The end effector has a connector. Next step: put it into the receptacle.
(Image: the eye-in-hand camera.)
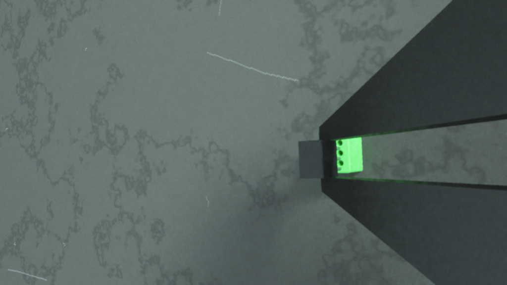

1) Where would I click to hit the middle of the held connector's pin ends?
[334, 158]

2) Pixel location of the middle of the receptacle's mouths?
[335, 153]

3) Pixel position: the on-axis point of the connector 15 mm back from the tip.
[316, 159]

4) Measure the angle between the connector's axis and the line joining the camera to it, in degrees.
22°

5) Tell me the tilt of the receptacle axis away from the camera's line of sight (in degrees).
21°

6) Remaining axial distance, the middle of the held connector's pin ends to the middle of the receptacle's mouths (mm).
2.7 mm

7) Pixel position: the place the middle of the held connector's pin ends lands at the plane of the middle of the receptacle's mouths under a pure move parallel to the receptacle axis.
[337, 158]

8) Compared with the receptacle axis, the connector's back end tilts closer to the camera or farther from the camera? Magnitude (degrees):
0°

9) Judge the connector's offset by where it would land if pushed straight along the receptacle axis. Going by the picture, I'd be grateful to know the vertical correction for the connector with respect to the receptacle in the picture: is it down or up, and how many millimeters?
Up, 1.8 mm
